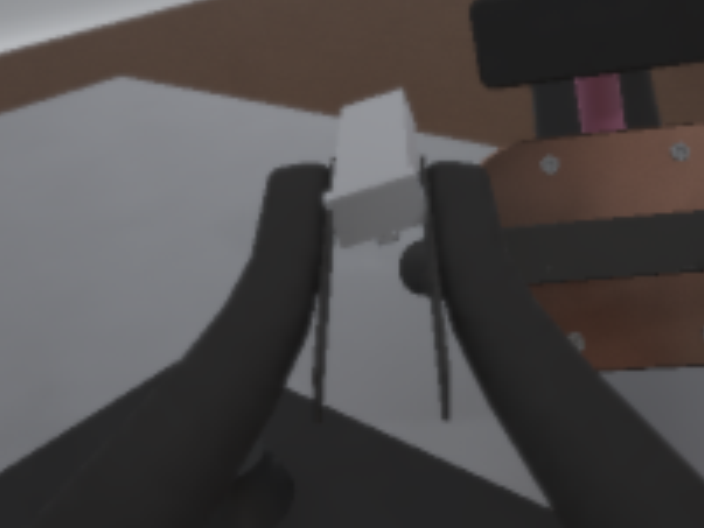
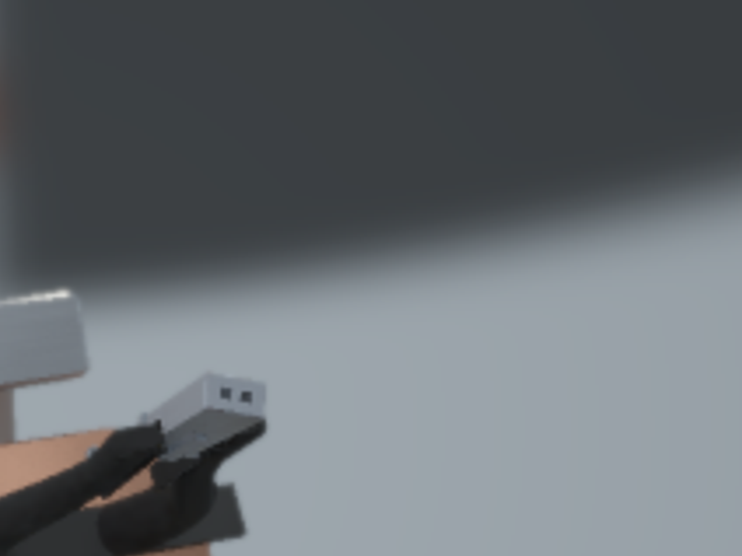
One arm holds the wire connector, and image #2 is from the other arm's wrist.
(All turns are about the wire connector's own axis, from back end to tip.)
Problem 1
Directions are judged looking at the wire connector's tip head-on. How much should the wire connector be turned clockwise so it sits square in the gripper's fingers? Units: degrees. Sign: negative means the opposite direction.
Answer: -18
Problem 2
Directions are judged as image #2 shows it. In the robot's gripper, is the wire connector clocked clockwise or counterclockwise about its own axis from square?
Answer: Clockwise
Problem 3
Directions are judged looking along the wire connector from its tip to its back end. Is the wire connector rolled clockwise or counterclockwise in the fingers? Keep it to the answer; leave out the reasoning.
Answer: Clockwise
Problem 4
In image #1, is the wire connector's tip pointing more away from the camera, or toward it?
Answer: Away
